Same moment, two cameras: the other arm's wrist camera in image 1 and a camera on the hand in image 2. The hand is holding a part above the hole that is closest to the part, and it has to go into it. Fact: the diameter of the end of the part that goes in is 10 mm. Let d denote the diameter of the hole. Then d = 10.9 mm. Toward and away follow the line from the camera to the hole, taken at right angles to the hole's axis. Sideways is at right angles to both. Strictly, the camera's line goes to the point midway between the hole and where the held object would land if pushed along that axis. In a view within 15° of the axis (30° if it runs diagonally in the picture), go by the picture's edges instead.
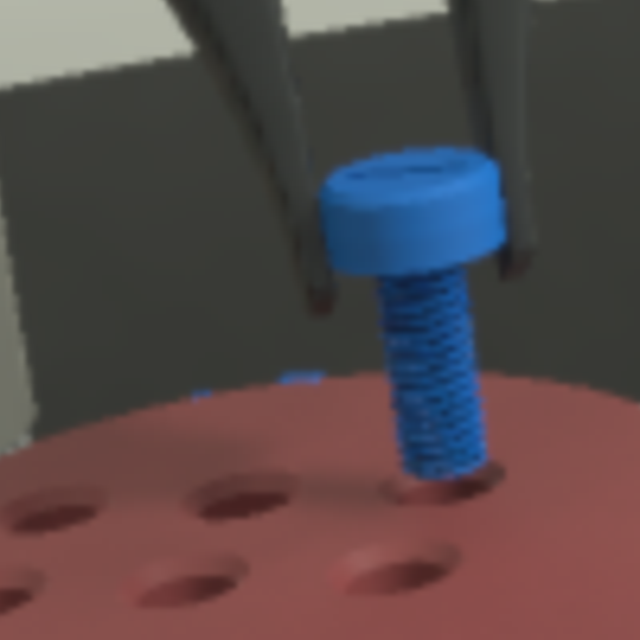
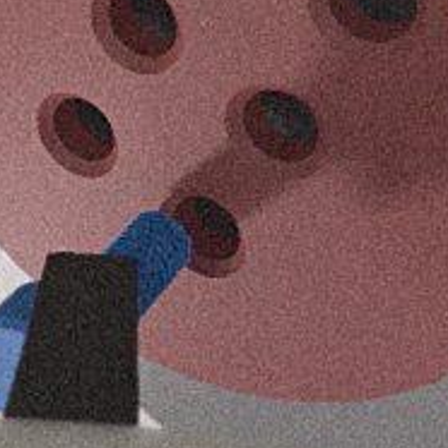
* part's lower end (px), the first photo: (444, 463)
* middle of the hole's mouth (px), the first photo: (441, 481)
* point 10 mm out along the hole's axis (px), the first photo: (429, 396)
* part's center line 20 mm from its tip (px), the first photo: (420, 287)
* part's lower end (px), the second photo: (162, 238)
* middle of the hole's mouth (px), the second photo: (200, 235)
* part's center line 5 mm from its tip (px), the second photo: (145, 258)
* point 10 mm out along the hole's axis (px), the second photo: (166, 275)
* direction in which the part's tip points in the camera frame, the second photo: [0.52, -0.40, 0.75]
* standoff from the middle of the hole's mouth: 3.5 mm
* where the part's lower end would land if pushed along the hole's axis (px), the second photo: (174, 225)
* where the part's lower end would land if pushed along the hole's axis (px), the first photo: (449, 493)
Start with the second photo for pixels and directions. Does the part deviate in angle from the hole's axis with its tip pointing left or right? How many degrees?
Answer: 0°
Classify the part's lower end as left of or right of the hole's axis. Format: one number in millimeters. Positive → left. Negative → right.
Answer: 3.7
